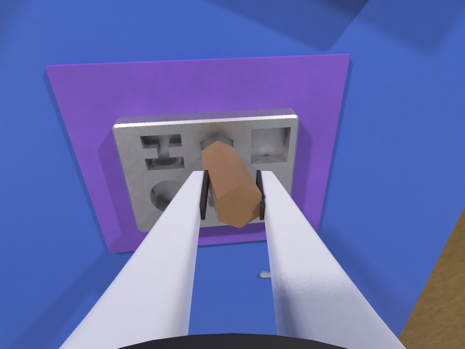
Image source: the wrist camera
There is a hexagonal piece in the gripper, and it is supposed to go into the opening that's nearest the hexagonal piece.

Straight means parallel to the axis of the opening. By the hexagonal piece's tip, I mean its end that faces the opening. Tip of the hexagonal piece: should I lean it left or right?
Right.
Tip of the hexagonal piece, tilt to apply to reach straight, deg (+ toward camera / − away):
4°
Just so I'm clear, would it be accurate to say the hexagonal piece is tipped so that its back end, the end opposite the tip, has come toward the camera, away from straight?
Yes
